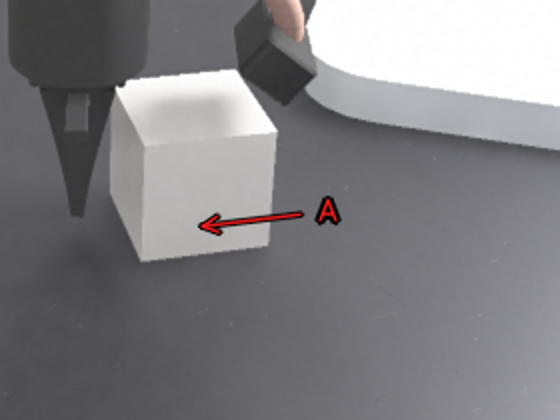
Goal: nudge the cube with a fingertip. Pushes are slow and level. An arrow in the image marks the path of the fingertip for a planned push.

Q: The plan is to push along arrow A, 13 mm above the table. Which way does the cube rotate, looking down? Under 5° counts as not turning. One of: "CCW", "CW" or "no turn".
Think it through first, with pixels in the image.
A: The push goes from (300, 214) to (202, 226).
In the image, it goes mostly left.
The center of mass is at (189, 163). Projected to the push's height, it's at (187, 195).
The push's line passes below the center of mass.
Pushing left, below the center of mass, turns it clockwise.
Answer: CW
